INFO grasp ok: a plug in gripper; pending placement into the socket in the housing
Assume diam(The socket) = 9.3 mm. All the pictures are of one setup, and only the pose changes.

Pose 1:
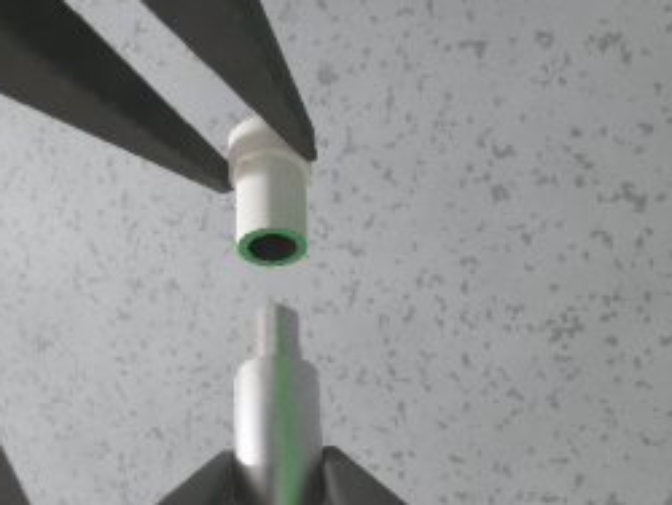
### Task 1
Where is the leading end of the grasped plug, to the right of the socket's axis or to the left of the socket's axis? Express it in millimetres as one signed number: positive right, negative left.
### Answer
0.3
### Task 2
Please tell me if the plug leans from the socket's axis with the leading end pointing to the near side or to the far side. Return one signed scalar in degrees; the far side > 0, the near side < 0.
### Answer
8
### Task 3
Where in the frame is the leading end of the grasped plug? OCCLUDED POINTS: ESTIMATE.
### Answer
(275, 312)
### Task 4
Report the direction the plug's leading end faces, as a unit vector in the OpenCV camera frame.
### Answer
[-0.04, -0.87, 0.49]
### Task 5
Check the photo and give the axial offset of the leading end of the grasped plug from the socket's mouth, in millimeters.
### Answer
10.3 mm

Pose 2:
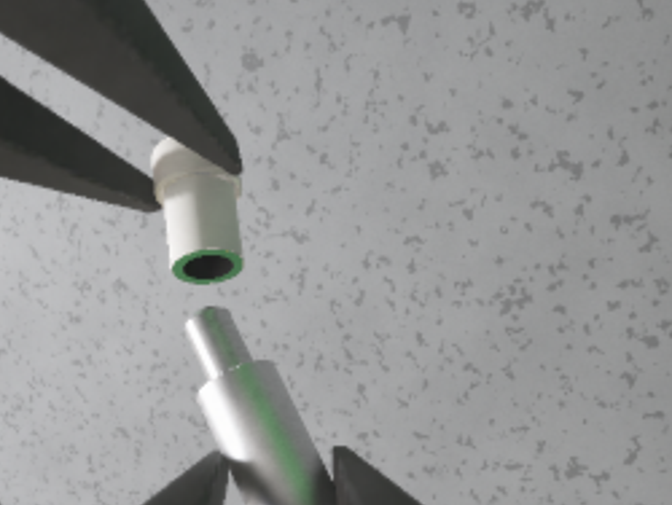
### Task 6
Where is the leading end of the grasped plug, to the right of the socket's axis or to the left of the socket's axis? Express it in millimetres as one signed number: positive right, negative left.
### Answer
-1.7
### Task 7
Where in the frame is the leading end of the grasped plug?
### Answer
(204, 315)
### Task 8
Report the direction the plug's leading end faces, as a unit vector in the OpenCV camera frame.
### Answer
[-0.43, -0.86, 0.26]
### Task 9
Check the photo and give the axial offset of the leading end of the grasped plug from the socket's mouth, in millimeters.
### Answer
9.3 mm

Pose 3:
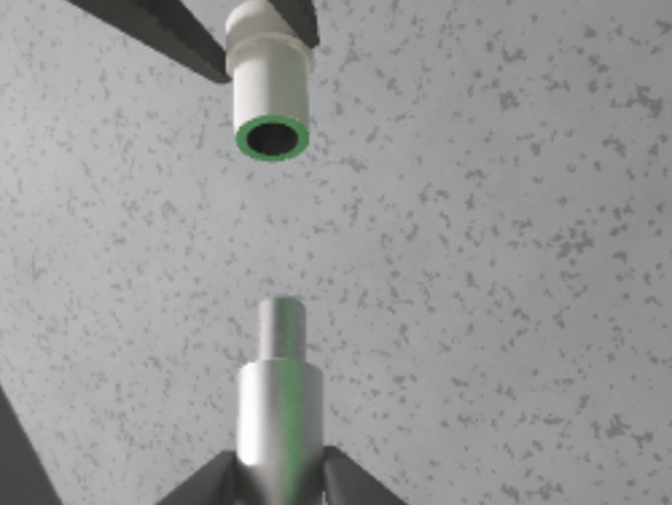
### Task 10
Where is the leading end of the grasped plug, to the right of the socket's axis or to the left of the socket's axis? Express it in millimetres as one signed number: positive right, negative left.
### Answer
0.8
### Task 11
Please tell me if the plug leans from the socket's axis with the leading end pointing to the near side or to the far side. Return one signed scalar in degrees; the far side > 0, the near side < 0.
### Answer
0
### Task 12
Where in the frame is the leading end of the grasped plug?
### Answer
(281, 301)
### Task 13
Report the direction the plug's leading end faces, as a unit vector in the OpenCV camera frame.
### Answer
[0.00, -0.95, 0.31]
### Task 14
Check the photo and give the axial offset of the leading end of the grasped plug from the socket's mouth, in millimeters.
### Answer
25.9 mm

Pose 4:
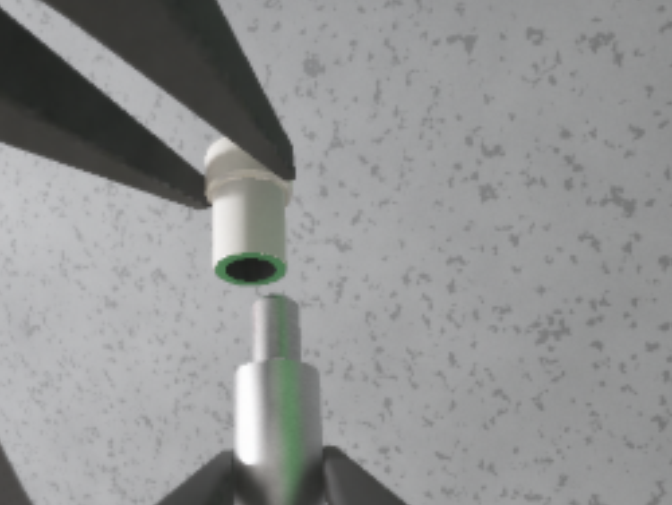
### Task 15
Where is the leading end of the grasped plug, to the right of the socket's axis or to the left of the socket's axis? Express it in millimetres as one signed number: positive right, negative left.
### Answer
4.3
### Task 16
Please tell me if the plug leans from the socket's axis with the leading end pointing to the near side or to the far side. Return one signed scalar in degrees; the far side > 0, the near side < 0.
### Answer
0
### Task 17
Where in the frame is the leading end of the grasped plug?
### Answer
(275, 301)
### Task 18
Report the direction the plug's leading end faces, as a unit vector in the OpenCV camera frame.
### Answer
[-0.04, -0.95, 0.30]
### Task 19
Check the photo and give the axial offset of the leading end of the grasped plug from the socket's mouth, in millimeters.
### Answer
6.4 mm

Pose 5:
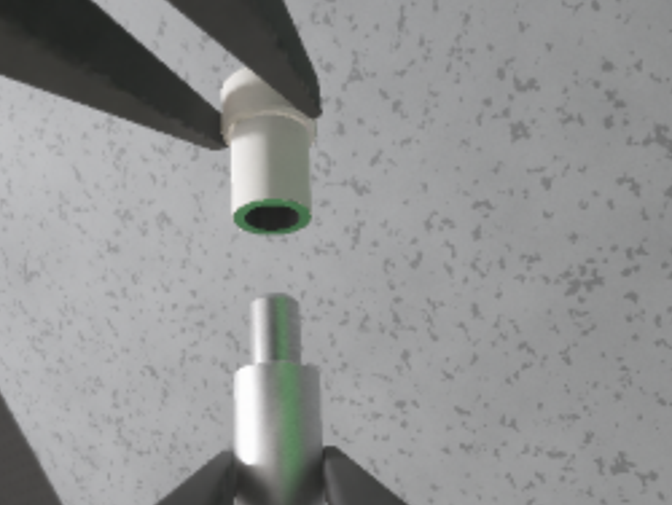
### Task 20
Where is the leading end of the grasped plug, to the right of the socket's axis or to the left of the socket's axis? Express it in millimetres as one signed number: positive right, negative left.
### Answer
0.1
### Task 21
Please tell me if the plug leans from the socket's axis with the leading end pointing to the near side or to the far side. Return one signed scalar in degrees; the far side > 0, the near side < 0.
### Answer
0
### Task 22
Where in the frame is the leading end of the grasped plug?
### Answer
(275, 298)
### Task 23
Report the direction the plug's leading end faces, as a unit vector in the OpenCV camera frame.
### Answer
[-0.04, -0.97, 0.23]
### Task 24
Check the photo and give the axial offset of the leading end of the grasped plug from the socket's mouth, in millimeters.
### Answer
10.3 mm

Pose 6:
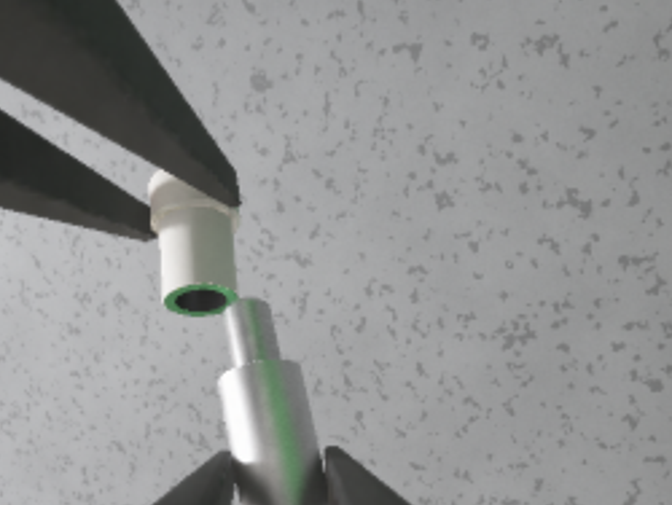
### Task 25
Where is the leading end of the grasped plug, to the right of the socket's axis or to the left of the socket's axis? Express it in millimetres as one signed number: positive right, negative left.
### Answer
7.7
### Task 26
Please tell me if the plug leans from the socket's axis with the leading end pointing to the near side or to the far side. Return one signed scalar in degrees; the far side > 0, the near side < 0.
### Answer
1
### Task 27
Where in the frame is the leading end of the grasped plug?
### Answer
(245, 304)
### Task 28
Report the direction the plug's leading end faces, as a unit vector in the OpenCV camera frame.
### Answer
[-0.21, -0.93, 0.30]
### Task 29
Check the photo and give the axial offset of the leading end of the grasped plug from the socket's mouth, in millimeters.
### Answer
0.8 mm

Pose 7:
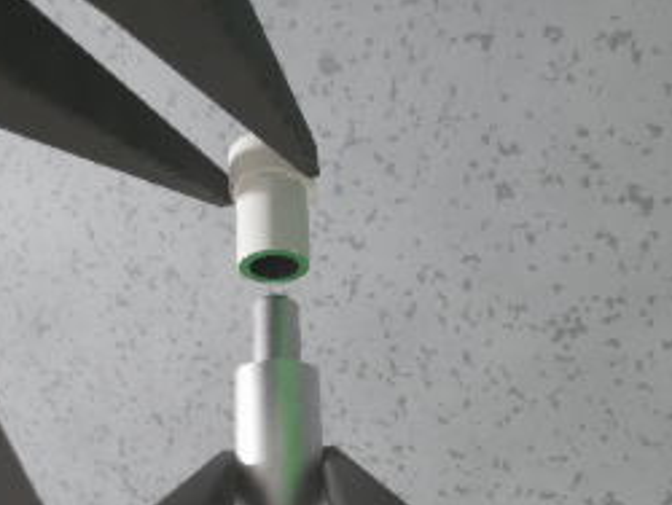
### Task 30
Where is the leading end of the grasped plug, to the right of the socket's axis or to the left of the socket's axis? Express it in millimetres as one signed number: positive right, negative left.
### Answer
0.0
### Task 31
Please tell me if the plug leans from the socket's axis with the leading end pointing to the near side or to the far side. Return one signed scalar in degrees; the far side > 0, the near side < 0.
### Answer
0
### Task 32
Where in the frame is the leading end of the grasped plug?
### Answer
(275, 301)
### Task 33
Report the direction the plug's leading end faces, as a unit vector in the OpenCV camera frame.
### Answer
[-0.04, -0.95, 0.30]
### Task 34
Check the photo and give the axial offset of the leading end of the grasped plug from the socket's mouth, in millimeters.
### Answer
6.8 mm

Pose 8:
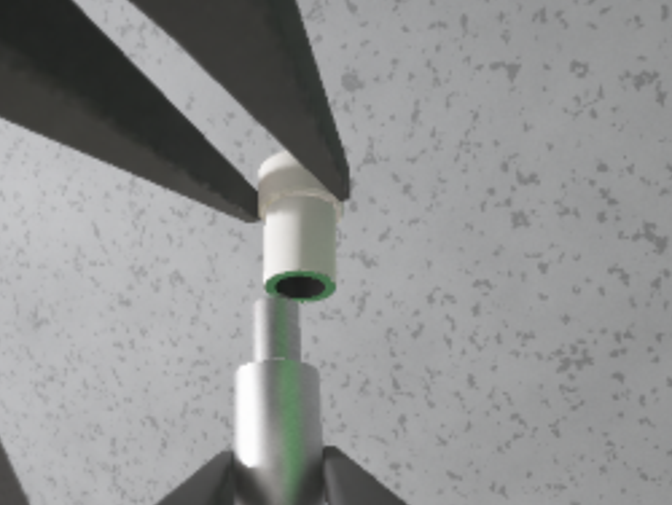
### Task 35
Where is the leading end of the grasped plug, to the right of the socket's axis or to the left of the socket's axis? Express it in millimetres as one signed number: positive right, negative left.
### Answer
-4.4
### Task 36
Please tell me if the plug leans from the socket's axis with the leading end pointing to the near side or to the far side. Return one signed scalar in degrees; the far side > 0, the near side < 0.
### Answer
0
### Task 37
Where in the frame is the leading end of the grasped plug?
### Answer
(275, 301)
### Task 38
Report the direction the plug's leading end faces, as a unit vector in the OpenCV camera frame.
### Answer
[-0.04, -0.95, 0.30]
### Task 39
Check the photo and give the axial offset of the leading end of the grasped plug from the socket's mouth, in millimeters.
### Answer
3.2 mm
